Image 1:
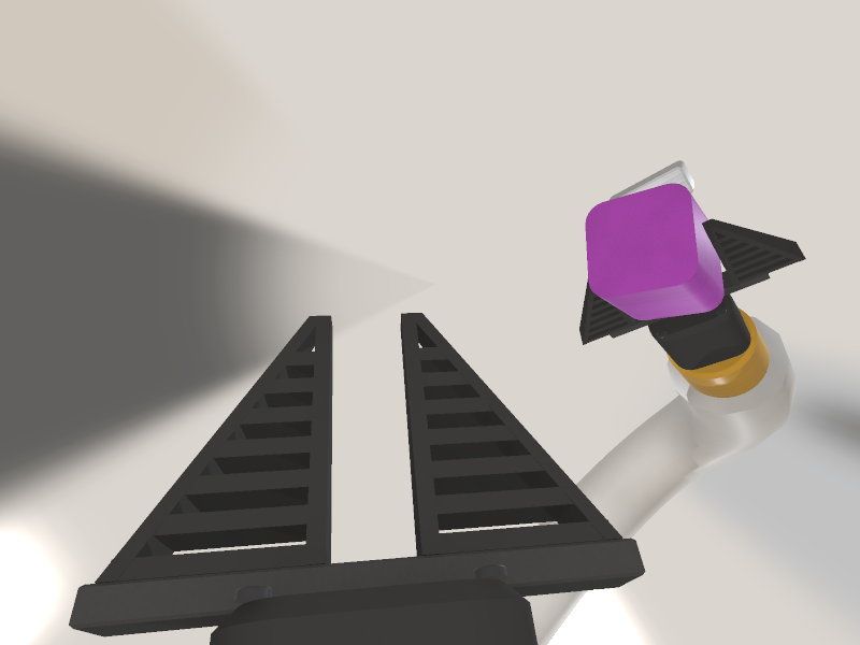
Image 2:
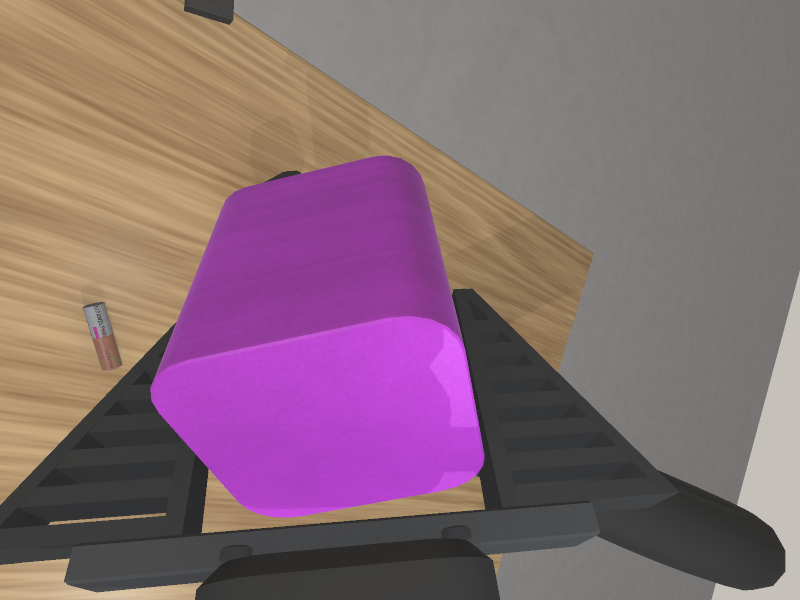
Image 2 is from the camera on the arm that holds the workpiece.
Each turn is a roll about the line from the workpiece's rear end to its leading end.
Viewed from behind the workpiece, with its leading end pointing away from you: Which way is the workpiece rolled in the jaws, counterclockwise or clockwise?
counterclockwise
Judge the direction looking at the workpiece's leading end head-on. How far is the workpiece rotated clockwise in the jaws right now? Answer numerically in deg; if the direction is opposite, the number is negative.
15.1
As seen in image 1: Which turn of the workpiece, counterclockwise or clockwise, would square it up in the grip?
counterclockwise
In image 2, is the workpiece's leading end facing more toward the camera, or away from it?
away
